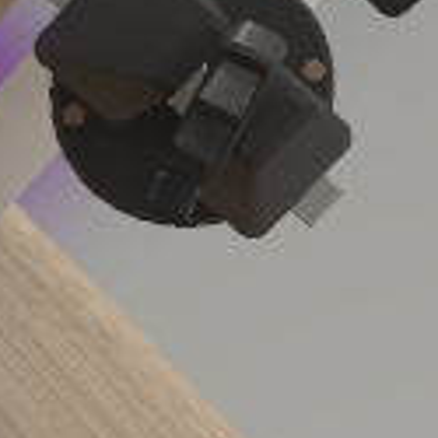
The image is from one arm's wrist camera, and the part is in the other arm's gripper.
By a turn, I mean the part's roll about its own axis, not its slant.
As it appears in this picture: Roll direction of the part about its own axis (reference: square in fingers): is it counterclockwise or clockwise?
counterclockwise
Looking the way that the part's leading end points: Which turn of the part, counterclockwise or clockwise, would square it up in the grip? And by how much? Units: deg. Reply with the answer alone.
16 degrees counterclockwise
